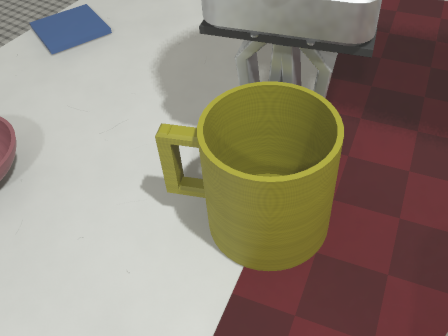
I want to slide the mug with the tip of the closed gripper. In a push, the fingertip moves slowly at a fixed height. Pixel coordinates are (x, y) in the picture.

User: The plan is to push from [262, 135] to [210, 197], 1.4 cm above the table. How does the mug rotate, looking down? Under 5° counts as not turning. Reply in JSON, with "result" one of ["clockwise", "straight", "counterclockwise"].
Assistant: {"result": "counterclockwise"}
